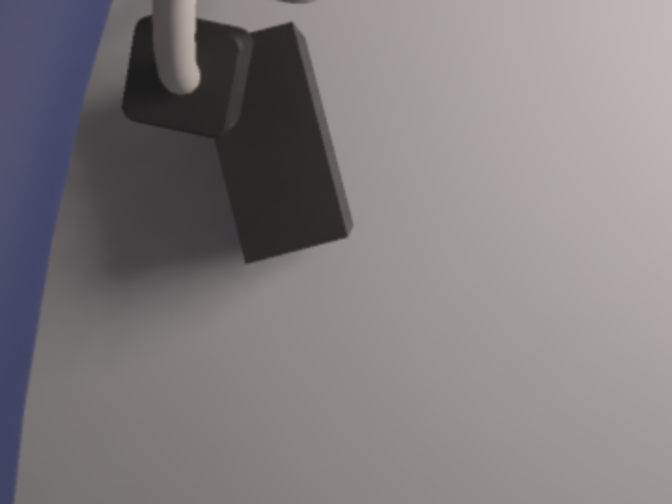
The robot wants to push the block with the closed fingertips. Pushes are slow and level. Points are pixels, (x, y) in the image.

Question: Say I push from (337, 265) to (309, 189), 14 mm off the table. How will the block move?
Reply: It slides along with almost no turn.
